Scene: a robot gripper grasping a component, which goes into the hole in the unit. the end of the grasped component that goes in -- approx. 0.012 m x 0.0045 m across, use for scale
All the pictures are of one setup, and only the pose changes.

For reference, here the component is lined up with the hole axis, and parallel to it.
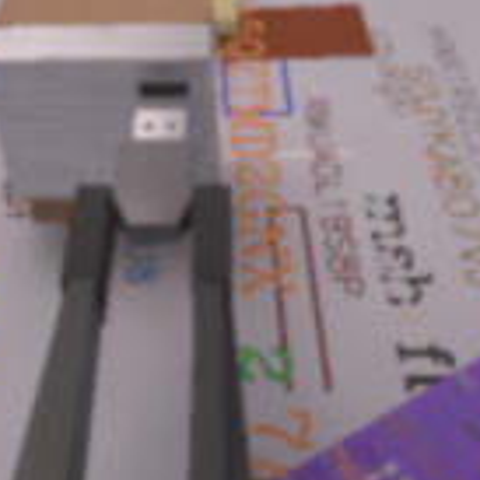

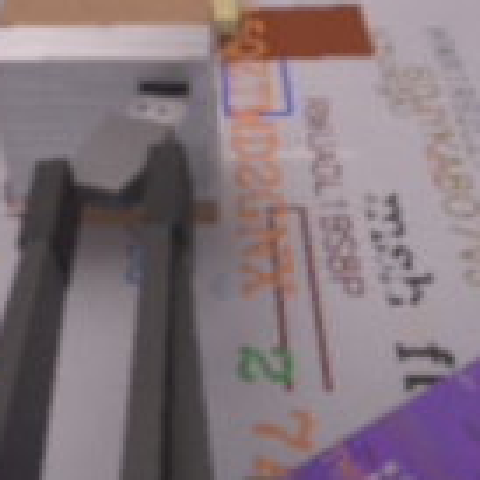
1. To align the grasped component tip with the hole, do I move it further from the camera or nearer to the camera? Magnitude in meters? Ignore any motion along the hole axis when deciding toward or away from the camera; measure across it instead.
0.000 m
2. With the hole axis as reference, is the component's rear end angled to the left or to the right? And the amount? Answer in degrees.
Left, 20°
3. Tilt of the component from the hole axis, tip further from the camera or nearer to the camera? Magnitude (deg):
Further, 3°

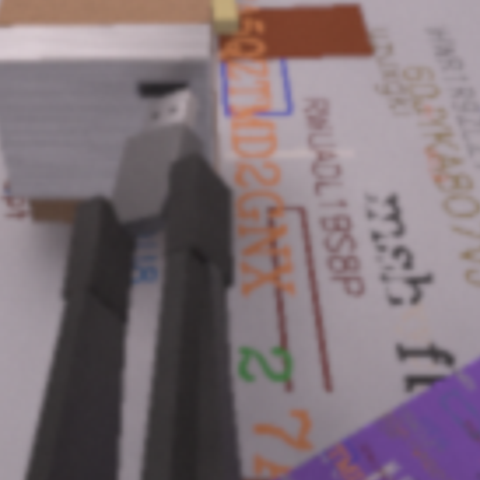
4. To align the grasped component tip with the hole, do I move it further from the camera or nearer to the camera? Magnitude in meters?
Further, 0.001 m
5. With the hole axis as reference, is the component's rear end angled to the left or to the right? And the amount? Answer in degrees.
Left, 7°
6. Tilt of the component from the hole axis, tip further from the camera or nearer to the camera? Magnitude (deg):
Nearer, 9°

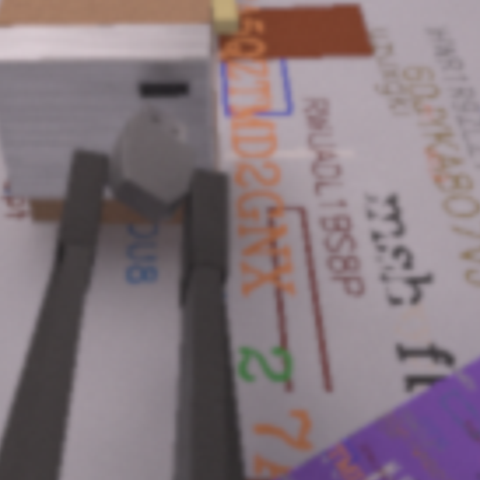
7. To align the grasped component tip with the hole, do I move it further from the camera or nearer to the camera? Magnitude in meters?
Nearer, 0.002 m
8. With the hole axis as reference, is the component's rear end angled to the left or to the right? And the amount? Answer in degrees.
Left, 5°
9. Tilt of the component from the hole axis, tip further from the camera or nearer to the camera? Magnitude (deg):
Further, 15°

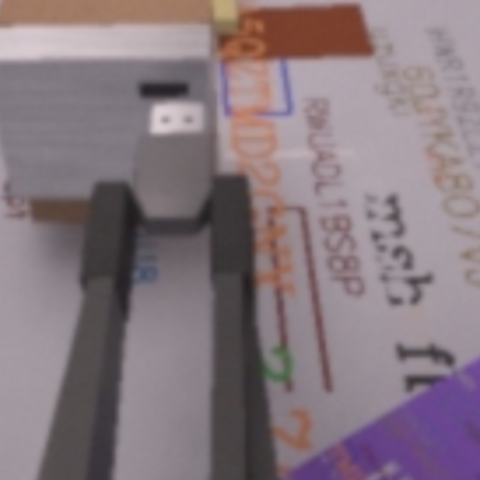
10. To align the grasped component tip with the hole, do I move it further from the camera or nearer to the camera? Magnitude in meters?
Further, 0.002 m
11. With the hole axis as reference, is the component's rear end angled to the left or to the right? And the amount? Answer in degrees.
0°
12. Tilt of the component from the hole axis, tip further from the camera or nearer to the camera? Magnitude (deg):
0°

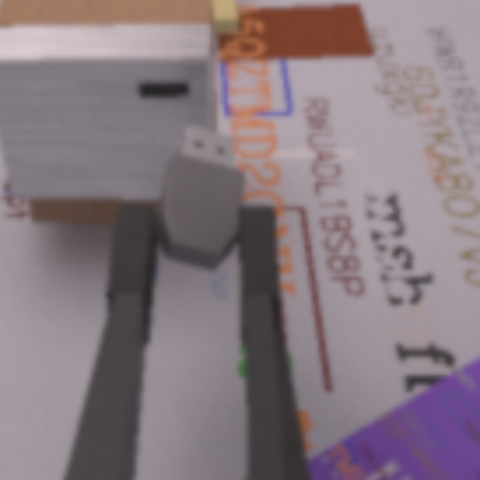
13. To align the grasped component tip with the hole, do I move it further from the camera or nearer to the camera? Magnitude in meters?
Nearer, 0.004 m
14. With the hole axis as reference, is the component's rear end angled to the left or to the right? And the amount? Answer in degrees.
Left, 5°
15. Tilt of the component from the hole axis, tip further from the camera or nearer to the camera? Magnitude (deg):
0°

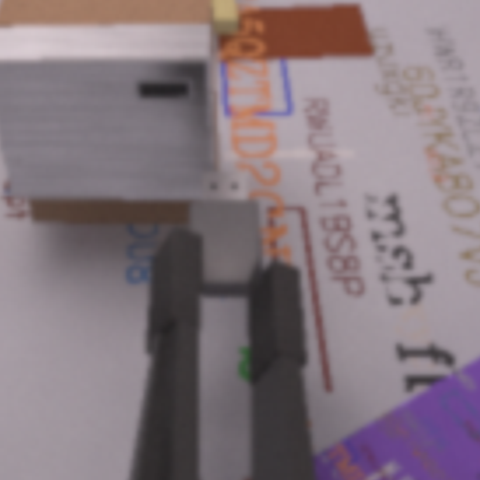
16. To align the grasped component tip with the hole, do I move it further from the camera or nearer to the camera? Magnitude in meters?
Nearer, 0.028 m
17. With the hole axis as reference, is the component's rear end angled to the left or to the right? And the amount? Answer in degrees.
0°
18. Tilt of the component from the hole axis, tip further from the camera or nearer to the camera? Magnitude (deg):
0°

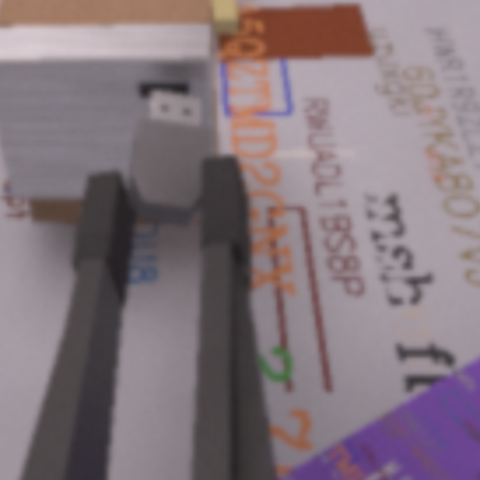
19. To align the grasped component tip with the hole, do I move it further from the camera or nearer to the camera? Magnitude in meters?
Further, 0.002 m
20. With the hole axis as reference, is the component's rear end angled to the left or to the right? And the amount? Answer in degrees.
Left, 1°
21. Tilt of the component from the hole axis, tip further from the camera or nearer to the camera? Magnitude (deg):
0°
